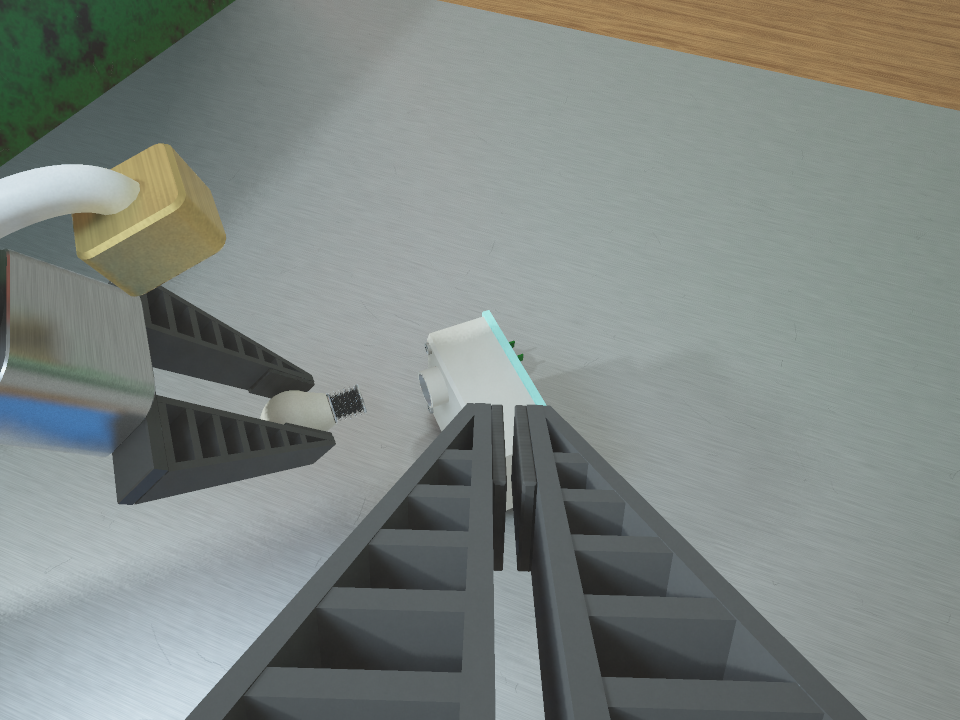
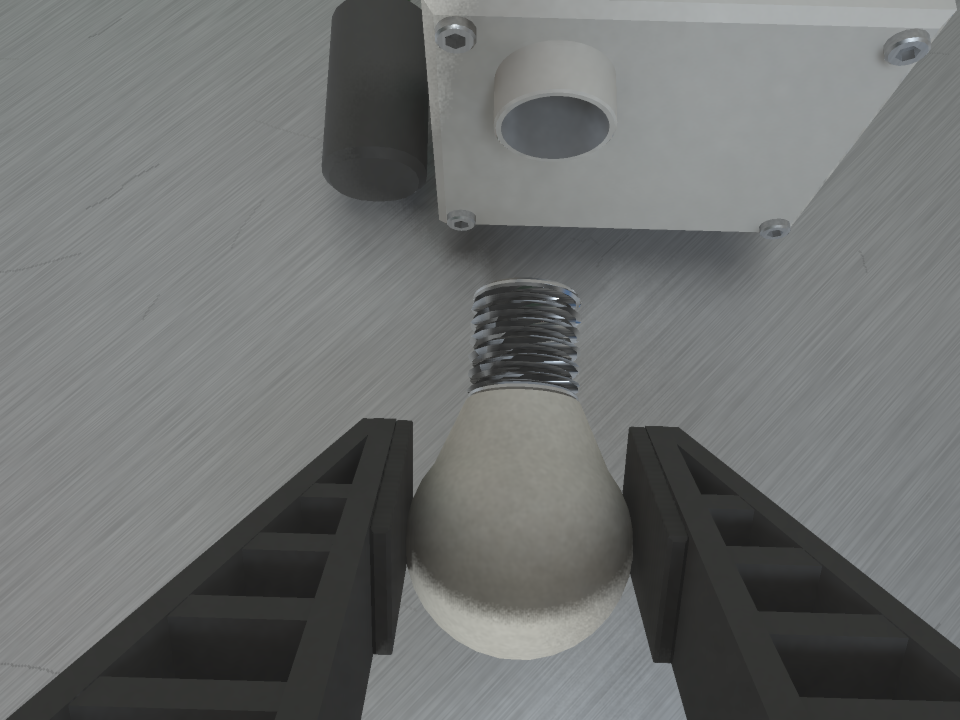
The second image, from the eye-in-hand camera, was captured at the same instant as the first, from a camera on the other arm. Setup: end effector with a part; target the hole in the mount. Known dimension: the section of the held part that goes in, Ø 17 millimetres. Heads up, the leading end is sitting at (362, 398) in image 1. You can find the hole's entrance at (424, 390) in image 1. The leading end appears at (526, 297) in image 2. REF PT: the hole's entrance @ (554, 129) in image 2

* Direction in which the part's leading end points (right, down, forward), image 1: [0.92, -0.31, 0.25]
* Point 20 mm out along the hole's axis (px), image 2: (555, 234)
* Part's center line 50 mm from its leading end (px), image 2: (514, 640)
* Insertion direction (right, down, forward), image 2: [0.03, -0.95, 0.32]
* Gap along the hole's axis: 33 mm
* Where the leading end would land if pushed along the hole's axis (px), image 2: (528, 111)
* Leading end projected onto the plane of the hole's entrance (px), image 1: (421, 378)

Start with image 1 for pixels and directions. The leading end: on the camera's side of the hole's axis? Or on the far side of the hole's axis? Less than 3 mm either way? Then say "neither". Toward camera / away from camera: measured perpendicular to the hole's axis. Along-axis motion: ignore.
neither

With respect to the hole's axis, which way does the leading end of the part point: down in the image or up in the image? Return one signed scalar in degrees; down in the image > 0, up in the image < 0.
0

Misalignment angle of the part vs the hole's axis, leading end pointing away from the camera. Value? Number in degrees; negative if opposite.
-2

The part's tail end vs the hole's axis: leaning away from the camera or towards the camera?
Away

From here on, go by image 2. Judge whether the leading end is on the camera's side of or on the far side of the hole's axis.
Camera's side
